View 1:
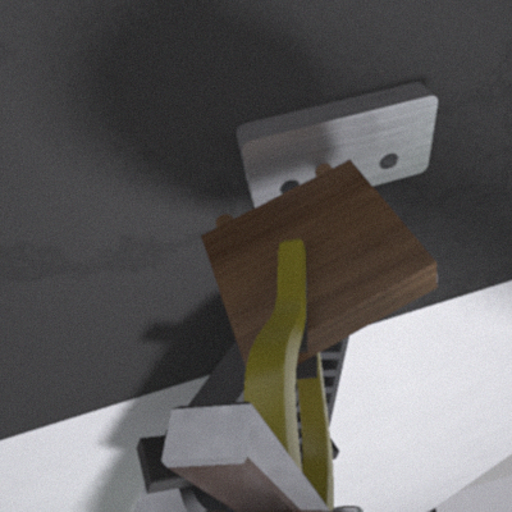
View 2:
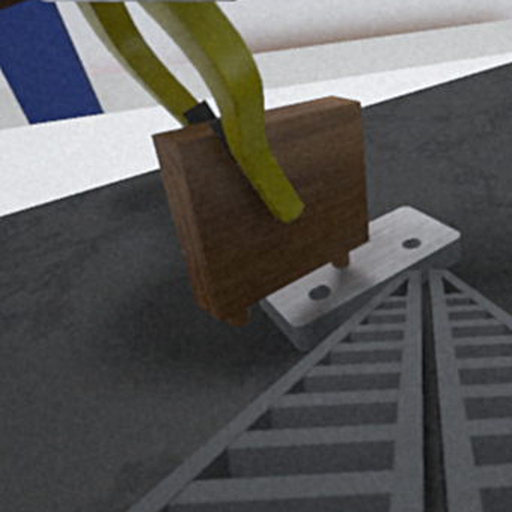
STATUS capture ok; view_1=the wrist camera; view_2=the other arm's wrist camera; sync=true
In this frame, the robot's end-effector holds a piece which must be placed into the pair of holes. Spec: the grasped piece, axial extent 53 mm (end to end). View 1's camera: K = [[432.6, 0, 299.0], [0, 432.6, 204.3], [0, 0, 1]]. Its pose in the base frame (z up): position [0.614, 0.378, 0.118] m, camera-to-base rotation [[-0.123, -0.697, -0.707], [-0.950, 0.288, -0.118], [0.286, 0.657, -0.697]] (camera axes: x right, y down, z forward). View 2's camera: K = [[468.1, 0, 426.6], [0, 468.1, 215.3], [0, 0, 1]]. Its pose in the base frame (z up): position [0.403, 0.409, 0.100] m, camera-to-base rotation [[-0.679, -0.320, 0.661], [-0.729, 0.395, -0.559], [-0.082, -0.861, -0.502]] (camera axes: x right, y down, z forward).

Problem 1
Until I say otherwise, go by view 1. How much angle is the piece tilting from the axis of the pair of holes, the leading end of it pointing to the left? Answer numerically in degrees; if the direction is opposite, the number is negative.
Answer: +6

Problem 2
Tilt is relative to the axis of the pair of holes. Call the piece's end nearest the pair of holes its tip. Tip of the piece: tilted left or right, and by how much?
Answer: Left by 6°

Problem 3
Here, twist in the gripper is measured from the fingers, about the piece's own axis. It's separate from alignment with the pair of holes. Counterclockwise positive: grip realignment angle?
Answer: -5°

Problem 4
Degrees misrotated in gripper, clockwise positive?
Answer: -5°

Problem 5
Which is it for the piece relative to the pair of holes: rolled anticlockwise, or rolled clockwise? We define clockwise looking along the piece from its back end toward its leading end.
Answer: Anticlockwise
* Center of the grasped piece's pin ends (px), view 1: (273,194)
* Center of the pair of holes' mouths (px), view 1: (340,174)
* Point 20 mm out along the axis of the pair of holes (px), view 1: (362,213)
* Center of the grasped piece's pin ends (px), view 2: (295,290)
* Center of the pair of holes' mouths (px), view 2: (368,266)
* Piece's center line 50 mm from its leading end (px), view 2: (270,127)
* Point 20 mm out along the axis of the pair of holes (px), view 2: (359,213)
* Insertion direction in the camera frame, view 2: [0.08, 0.86, 0.50]
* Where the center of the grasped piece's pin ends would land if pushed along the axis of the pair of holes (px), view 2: (297,298)
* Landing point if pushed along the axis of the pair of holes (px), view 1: (271,188)
